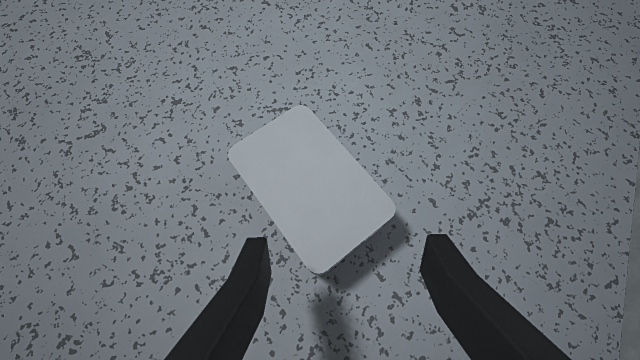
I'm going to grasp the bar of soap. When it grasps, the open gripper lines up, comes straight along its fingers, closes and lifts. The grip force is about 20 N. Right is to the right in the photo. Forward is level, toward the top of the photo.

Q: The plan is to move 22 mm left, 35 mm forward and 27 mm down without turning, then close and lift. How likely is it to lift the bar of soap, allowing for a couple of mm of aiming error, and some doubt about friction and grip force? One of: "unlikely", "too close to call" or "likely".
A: unlikely

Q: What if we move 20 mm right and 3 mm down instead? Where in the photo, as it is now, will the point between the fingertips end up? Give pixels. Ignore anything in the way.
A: (392, 255)

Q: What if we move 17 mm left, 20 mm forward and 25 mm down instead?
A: (308, 220)

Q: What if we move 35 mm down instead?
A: (340, 262)

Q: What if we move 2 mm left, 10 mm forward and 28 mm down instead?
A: (337, 240)

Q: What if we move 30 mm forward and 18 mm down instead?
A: (341, 198)

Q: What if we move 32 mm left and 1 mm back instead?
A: (268, 256)
